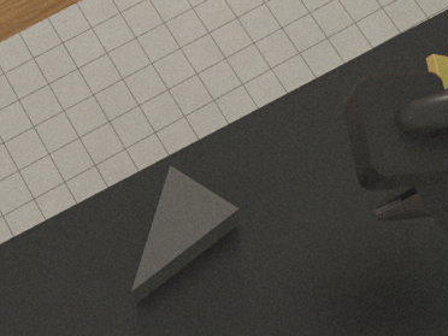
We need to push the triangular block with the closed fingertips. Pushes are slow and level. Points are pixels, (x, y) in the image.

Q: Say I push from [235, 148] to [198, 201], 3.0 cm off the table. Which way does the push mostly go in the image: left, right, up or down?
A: down

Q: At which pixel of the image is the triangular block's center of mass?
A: [181, 228]

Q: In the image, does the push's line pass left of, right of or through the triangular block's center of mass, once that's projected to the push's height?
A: Through it

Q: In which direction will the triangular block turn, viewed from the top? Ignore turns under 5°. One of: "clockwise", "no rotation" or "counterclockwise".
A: no rotation
